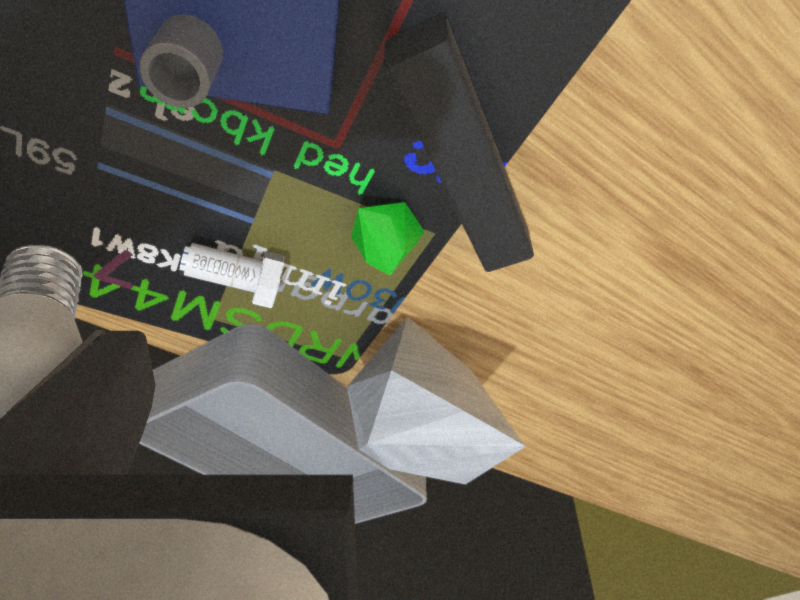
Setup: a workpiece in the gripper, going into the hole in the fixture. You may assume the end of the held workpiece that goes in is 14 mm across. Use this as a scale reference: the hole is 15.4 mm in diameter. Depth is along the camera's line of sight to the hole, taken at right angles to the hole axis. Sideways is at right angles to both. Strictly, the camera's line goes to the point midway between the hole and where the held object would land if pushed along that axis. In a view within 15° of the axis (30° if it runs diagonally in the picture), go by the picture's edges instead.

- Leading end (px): (44, 268)
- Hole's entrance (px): (174, 77)
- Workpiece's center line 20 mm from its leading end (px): (25, 344)
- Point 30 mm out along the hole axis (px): (146, 129)
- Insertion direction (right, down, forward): [0.00, -0.74, 0.67]
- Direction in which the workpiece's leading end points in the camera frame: [-0.22, -0.73, 0.65]
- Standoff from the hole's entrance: 88.7 mm
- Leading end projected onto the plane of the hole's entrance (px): (163, 66)
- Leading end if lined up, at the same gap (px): (64, 281)
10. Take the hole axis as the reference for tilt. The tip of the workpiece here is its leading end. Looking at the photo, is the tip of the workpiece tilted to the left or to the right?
To the left.
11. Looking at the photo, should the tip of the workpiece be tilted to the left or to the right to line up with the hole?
To the right.
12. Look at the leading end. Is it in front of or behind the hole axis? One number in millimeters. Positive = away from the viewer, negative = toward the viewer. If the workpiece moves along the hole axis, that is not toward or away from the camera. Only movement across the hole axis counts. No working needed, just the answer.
-1.2
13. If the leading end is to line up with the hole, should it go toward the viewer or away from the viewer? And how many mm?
1.2 mm away
